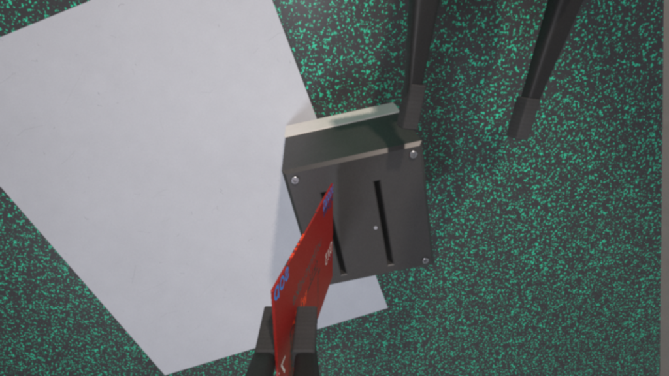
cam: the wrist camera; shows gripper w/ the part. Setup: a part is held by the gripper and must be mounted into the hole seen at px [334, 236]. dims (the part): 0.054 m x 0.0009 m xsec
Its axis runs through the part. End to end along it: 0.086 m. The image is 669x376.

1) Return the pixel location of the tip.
(331, 232)
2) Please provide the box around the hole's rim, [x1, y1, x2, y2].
[321, 192, 346, 275]
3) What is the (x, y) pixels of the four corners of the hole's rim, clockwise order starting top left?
(321, 193), (326, 192), (346, 274), (341, 275)
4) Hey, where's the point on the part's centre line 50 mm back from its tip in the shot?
(306, 291)
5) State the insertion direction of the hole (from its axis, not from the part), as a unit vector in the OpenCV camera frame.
[-0.07, -0.46, 0.89]
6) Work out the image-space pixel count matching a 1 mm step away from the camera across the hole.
1.5
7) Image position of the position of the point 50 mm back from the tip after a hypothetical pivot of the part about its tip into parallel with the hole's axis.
(340, 303)
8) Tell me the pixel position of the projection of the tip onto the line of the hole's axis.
(335, 247)
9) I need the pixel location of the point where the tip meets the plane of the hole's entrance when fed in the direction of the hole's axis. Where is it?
(330, 221)
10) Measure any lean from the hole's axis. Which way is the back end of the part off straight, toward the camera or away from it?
Toward the camera, by 8°.
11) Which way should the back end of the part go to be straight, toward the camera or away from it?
Away from the camera, by 8°.
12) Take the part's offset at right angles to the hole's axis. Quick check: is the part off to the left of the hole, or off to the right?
It's off to the left.
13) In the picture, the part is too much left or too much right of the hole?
Too much left
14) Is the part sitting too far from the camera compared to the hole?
No
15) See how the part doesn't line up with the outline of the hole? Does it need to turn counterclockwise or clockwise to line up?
counterclockwise
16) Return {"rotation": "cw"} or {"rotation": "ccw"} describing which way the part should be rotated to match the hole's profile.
{"rotation": "ccw"}
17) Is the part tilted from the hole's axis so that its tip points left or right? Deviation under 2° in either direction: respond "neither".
Right
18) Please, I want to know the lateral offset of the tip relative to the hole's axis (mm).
9.9 mm
